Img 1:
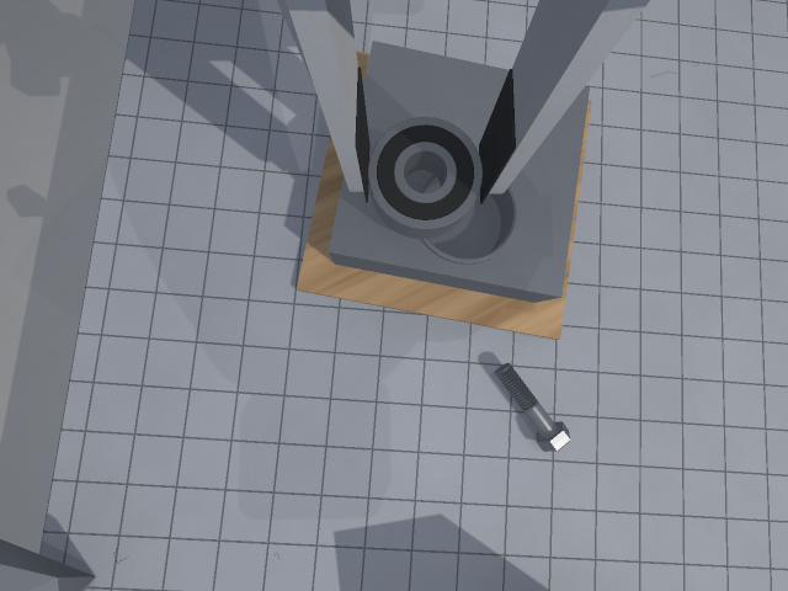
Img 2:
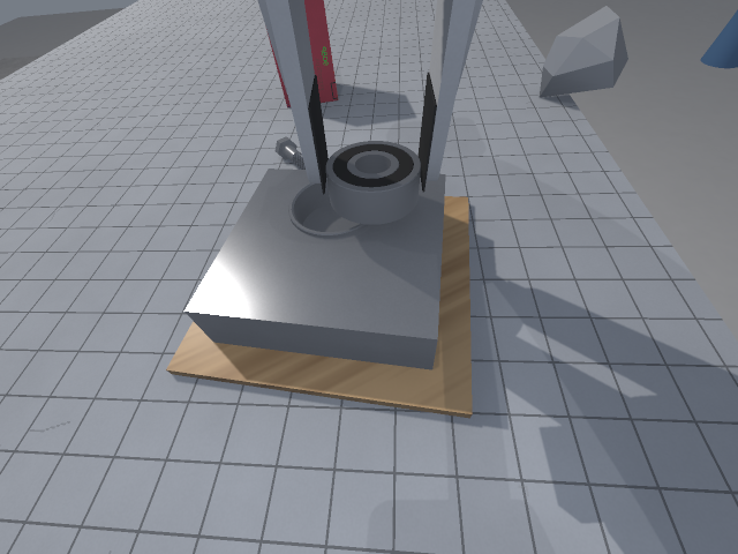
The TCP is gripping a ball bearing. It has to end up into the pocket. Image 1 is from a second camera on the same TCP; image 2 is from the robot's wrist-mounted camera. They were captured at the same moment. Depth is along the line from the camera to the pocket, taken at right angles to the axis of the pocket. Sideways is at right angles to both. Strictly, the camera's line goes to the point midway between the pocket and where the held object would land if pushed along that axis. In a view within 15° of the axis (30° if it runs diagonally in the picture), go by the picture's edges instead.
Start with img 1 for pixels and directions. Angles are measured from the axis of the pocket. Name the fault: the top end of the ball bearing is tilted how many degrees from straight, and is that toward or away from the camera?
3.4 degrees toward the camera

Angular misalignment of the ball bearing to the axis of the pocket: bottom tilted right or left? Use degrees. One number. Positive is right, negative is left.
1.1

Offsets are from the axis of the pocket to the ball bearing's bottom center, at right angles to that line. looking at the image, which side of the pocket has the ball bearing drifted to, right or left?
left

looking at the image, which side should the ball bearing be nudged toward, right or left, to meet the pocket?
right
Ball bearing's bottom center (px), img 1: x=421, y=188
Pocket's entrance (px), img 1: x=466, y=209
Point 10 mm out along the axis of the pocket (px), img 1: x=474, y=199
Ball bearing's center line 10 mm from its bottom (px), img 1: x=424, y=177
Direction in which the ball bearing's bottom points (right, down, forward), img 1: [-0.01, 0.06, 1.00]
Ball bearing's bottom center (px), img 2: x=373, y=195
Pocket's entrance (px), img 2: x=334, y=201
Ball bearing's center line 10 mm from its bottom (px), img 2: x=373, y=174
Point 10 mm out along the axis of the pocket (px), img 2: x=330, y=182
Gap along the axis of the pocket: 5.7 mm
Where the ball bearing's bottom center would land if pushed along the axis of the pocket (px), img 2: x=374, y=206
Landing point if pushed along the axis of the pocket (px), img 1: x=419, y=194
